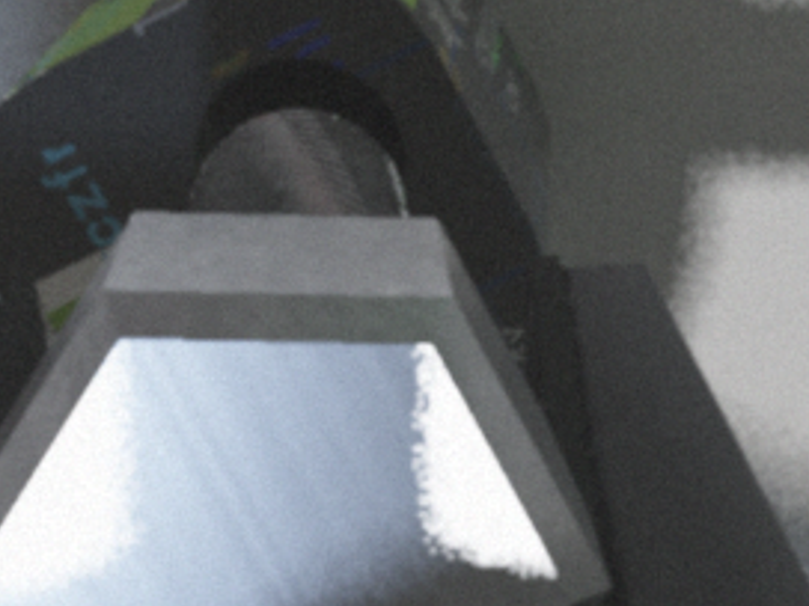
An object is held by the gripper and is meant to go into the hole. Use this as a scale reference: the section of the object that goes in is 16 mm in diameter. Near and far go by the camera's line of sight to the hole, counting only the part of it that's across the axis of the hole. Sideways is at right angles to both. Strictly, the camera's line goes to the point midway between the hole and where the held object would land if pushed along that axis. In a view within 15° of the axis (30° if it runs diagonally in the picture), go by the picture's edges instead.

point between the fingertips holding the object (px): [288, 353]
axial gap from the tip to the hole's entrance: 10 mm
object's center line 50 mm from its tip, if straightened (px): [177, 535]

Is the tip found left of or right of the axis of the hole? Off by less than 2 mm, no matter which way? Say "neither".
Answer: neither

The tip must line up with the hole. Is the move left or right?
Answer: left
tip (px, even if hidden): [298, 210]

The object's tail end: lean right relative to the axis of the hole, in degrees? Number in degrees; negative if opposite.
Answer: 4
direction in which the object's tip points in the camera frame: [-0.06, -0.11, 0.99]

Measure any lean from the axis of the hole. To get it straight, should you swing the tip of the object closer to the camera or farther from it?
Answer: closer

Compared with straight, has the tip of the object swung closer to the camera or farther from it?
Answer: farther
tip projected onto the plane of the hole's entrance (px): [314, 169]
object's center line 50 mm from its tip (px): [281, 442]
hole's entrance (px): [299, 162]
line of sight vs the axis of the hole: 19°
